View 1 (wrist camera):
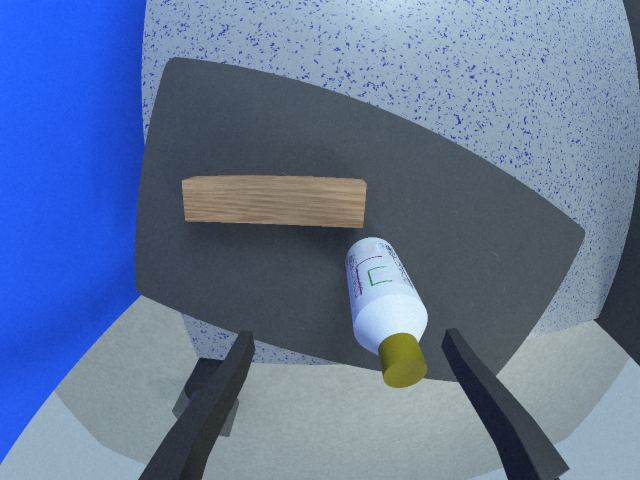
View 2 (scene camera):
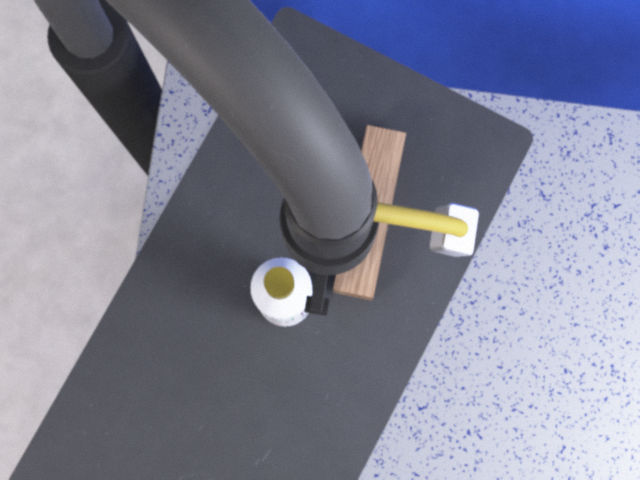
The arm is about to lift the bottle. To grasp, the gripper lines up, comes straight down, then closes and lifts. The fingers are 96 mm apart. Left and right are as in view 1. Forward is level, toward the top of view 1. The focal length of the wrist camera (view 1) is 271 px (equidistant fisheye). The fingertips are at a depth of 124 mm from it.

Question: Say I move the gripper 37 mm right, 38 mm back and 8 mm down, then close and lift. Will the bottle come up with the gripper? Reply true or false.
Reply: false

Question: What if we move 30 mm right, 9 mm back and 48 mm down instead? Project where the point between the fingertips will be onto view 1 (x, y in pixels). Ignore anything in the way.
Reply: [390, 303]

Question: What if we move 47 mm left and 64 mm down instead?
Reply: [276, 278]
